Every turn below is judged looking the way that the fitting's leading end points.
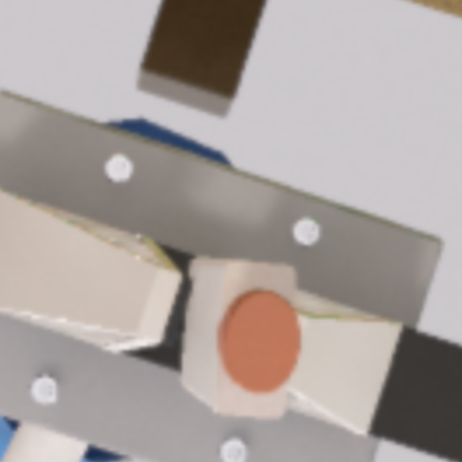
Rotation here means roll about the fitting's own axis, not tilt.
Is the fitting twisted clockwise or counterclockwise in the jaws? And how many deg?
14 deg clockwise
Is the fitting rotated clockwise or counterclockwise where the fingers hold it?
clockwise
